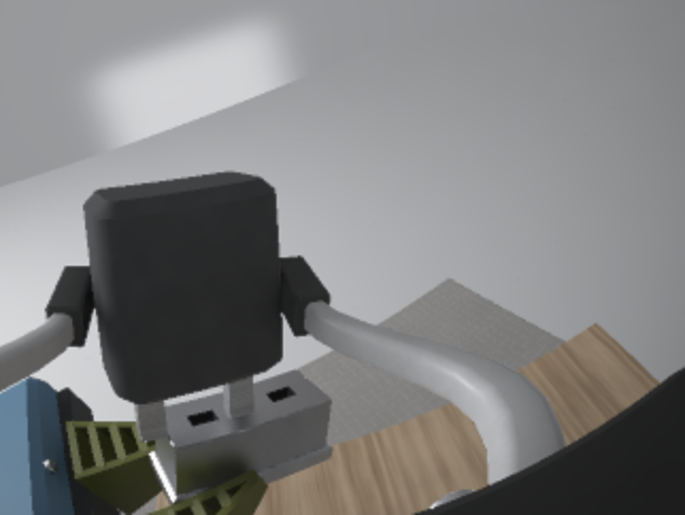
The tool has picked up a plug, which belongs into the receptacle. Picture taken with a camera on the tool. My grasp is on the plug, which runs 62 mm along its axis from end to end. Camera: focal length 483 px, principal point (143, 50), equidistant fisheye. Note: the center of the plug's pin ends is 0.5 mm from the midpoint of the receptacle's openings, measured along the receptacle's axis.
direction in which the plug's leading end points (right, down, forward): [0.09, 0.99, -0.13]
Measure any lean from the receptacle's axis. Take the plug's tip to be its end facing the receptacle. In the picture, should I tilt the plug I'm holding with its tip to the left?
Yes
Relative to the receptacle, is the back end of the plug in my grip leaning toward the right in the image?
No
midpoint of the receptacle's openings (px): (243, 406)
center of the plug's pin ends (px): (197, 425)
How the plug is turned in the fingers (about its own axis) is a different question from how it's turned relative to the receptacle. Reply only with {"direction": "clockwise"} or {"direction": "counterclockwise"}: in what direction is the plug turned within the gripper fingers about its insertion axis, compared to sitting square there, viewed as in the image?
{"direction": "counterclockwise"}
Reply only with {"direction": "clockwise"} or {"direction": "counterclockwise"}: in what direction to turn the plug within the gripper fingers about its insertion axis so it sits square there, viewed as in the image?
{"direction": "clockwise"}
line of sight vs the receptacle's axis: 51 degrees
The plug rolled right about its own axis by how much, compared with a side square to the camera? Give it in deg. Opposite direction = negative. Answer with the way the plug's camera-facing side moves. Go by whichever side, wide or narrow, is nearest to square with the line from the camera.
18
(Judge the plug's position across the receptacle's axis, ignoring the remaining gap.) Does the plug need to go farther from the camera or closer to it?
Farther from the camera, by 8.0 mm.
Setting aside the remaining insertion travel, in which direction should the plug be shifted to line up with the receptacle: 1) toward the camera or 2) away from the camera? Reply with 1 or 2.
2
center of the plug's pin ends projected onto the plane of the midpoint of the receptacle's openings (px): (197, 427)
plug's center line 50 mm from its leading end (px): (181, 239)
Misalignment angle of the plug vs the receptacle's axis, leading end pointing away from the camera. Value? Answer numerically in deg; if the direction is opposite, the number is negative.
-3
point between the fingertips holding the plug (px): (185, 282)
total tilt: 4 degrees
